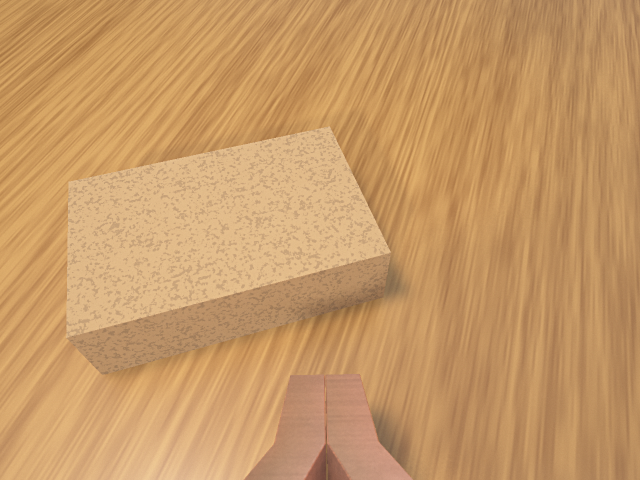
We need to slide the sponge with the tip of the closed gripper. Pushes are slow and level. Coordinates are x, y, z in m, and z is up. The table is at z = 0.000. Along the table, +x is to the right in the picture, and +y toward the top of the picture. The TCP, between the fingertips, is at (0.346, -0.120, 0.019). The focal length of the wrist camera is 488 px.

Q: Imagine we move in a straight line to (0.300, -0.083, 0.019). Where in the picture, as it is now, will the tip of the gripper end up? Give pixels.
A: (179, 289)

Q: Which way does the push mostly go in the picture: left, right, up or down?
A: left

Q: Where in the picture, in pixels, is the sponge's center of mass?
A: (226, 239)

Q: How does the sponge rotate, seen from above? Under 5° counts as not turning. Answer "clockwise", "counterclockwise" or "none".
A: clockwise

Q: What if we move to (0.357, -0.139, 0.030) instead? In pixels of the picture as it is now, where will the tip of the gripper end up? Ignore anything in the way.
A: (376, 478)
